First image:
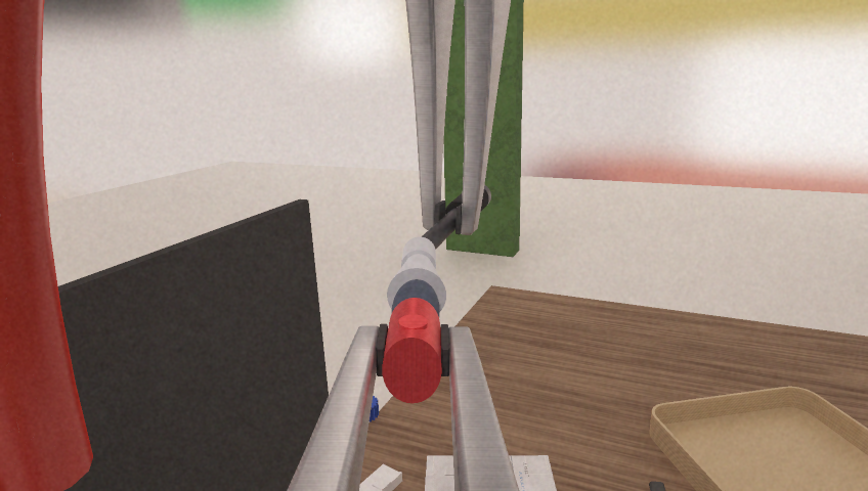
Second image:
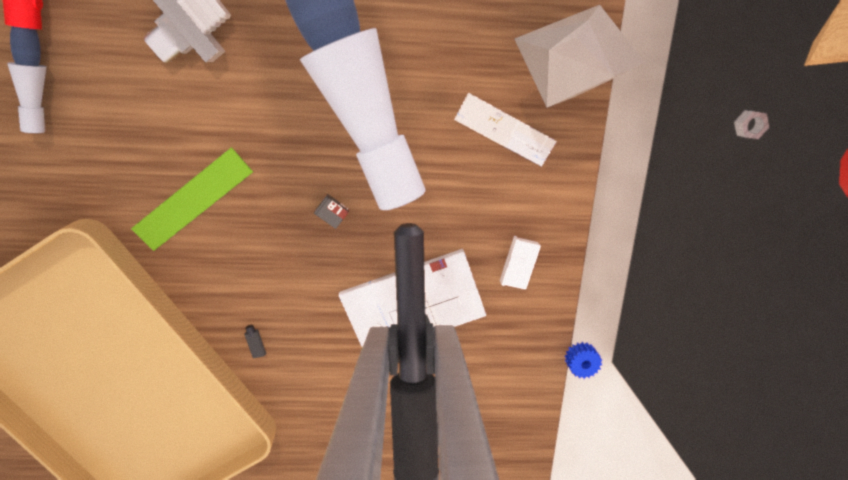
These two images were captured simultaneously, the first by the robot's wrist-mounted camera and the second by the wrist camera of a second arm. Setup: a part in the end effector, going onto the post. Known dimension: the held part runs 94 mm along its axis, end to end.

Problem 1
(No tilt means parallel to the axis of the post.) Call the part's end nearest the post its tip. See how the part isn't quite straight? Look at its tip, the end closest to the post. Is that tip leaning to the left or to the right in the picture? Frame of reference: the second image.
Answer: Right

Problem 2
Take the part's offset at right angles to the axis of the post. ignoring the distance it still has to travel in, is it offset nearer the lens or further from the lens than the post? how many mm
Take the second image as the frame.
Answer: nearer the lens, 1.2 mm

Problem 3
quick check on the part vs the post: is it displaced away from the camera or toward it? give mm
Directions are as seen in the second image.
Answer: toward the camera, 1.2 mm

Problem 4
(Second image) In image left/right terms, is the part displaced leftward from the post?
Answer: Yes

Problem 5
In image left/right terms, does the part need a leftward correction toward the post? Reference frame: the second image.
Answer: No

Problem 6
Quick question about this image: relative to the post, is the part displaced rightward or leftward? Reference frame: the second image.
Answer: It's displaced leftward.
